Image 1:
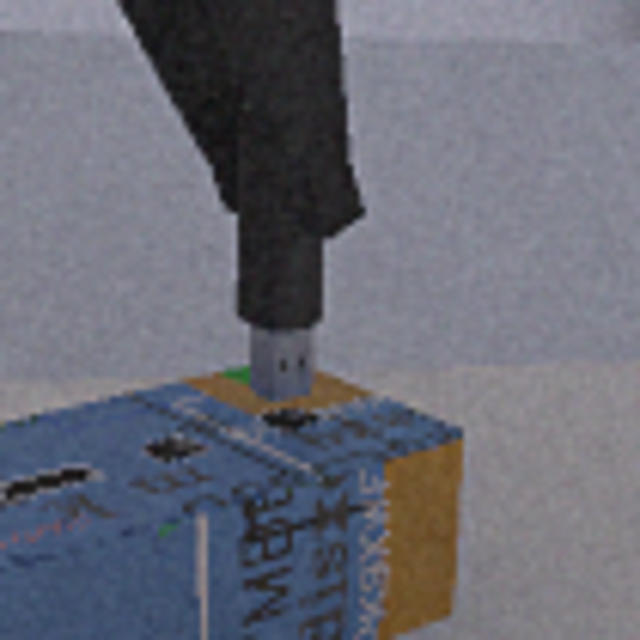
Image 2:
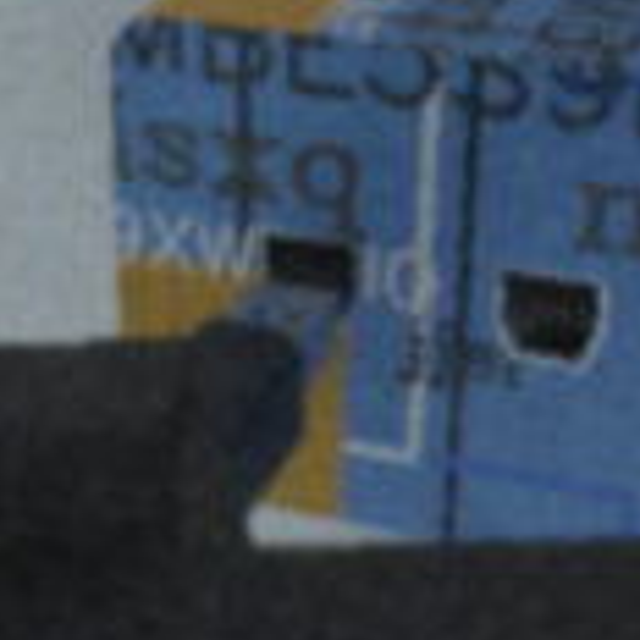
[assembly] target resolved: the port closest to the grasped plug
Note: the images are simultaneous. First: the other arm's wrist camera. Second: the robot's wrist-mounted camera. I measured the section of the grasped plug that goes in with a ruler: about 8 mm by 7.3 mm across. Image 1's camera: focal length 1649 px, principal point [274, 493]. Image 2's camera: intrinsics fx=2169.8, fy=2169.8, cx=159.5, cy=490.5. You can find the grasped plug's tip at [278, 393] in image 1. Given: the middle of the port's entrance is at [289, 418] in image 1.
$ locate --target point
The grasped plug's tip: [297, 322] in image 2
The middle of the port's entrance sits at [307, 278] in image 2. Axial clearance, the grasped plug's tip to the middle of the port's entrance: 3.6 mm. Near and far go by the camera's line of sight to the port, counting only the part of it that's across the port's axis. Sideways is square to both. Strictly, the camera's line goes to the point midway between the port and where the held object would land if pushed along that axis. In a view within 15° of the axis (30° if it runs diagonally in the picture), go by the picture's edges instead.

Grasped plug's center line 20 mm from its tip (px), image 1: [279, 270]
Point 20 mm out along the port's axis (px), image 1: [291, 296]
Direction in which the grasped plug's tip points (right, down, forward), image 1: [-0.01, 0.92, 0.38]
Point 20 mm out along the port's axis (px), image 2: [229, 379]
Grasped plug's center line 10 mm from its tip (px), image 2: [257, 373]
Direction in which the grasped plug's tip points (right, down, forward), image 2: [0.39, -0.50, 0.77]
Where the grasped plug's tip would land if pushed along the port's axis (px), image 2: [310, 305]
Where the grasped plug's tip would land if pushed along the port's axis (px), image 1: [277, 414]
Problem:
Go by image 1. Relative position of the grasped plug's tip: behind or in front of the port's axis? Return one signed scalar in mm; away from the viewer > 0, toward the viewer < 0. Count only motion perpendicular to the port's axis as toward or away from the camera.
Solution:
2.0
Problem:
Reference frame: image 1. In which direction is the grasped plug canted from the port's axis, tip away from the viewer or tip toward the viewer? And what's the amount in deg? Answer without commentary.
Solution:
1° toward
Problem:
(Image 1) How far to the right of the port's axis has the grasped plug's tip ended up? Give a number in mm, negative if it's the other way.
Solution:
-1.9
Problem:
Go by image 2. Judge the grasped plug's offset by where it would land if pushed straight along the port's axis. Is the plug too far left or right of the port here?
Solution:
right
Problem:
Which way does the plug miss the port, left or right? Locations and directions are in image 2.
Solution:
right
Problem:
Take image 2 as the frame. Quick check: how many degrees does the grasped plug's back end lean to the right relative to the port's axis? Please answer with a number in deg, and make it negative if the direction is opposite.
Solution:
0
